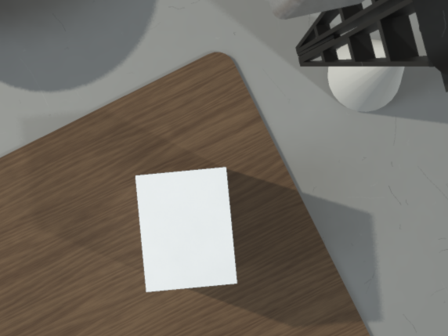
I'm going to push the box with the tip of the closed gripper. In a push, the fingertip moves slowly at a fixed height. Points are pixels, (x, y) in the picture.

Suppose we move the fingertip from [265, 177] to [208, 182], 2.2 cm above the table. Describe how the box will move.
It slides, and turns counterclockwise by about 15° (seen from above).
